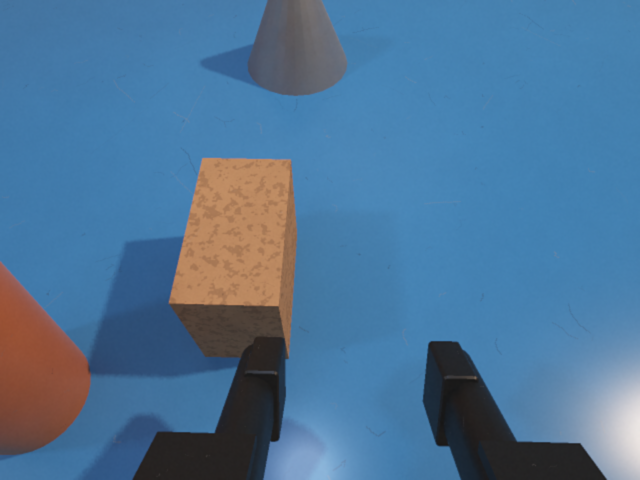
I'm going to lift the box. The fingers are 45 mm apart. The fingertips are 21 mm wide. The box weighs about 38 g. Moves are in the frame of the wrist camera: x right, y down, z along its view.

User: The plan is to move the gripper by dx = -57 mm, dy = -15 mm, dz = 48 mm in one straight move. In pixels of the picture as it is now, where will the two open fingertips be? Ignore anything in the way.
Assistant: [161, 303] and [265, 305]

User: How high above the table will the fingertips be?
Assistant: 24 mm

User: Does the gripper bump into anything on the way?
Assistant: Yes.
